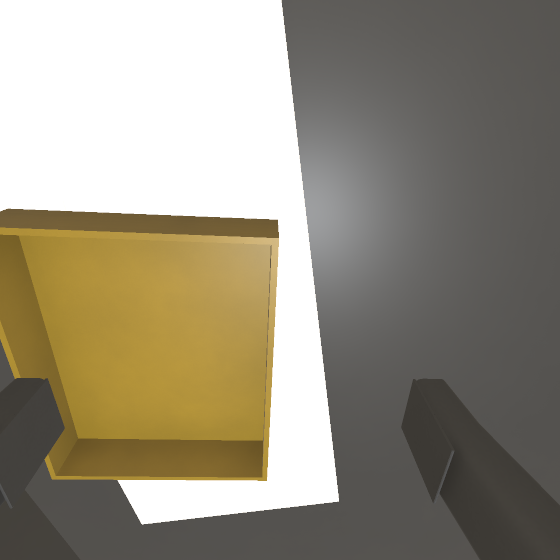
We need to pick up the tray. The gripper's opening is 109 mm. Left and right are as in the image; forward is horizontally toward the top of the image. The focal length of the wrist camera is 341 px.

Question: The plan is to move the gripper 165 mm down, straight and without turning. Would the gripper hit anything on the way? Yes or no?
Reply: Yes
